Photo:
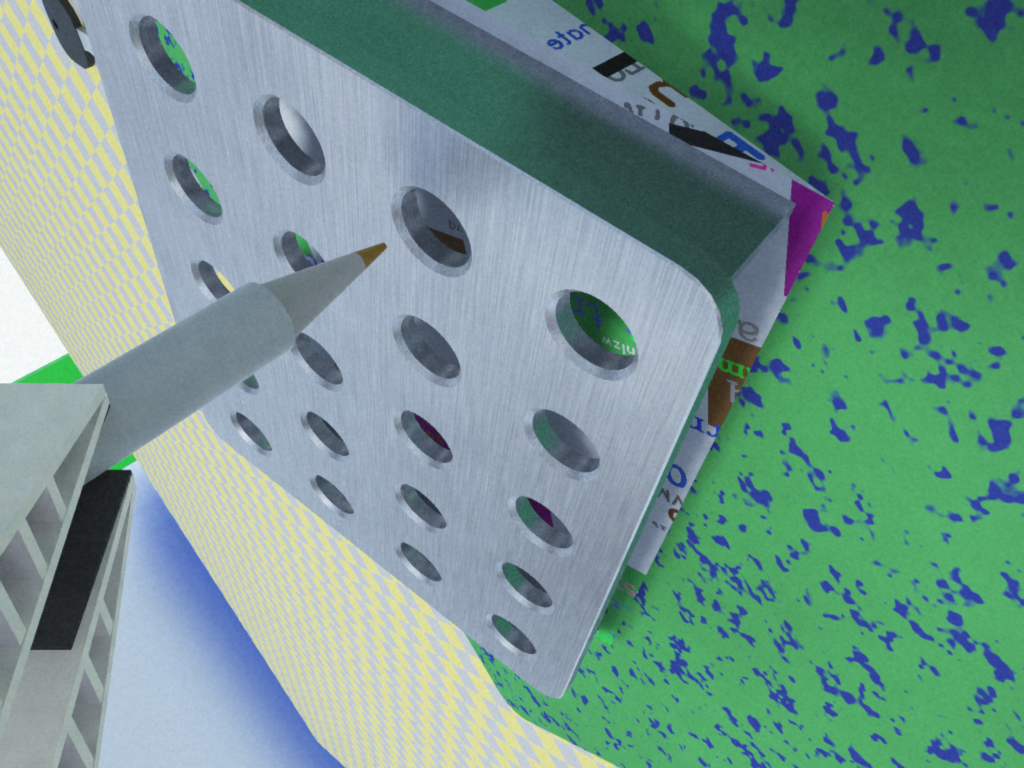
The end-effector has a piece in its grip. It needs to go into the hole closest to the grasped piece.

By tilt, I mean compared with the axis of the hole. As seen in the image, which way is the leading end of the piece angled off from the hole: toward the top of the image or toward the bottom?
bottom
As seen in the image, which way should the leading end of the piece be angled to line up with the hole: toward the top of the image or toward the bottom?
top
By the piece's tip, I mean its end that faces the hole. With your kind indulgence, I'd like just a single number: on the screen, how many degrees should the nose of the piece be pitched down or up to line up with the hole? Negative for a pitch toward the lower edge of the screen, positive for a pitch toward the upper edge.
+6°
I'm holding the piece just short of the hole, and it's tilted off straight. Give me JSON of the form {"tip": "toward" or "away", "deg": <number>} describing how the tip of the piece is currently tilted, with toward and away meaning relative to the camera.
{"tip": "away", "deg": 6}
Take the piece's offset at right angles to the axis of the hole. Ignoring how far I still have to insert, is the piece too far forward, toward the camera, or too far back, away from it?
It's too far back.
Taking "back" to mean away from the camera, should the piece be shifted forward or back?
forward
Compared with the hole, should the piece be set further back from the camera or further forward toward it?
Further forward
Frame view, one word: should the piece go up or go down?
down
